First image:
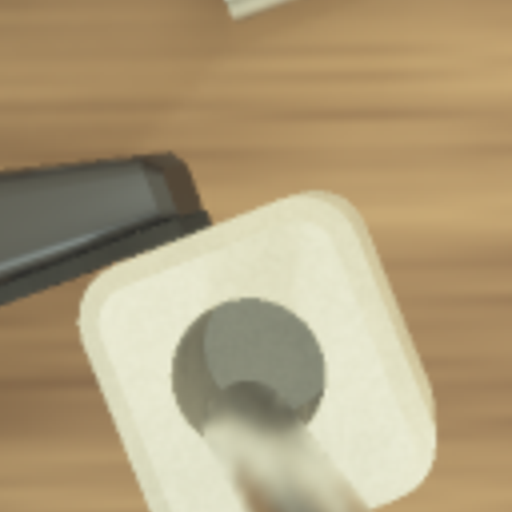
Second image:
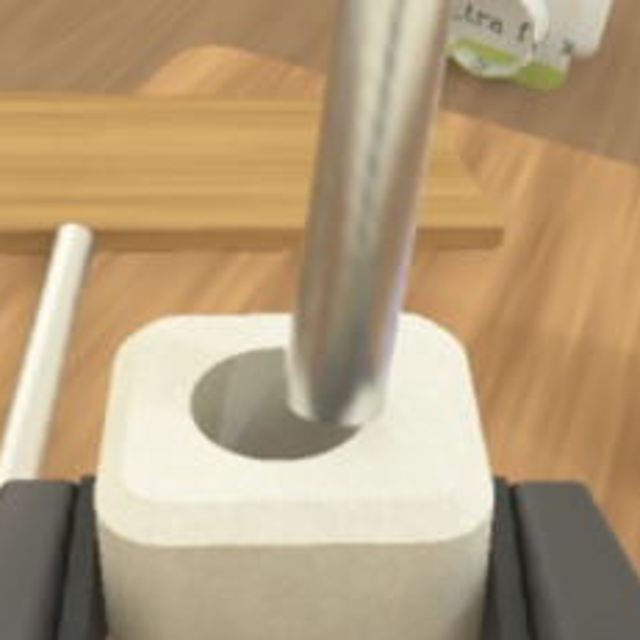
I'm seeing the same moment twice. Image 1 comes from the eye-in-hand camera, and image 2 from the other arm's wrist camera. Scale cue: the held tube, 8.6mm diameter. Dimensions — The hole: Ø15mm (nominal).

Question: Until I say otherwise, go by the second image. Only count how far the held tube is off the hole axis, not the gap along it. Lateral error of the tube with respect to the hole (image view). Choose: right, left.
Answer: Right
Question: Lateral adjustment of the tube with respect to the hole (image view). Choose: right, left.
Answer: Left
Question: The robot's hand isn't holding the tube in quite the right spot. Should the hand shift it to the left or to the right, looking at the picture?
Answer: It should shift it to the left.
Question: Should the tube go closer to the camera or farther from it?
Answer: Farther
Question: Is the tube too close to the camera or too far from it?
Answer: Too close
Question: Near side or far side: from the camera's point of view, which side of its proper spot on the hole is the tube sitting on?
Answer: Near side
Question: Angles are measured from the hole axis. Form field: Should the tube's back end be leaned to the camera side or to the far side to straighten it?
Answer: The back end should be leaned 10° to the camera side.
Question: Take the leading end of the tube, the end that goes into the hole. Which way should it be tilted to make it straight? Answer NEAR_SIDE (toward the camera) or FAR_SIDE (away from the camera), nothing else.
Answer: FAR_SIDE
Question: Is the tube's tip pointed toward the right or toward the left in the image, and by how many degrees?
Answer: Toward the left, 8°
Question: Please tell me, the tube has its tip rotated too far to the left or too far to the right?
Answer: Too far to the left.
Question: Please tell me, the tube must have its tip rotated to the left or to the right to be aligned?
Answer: To the right.
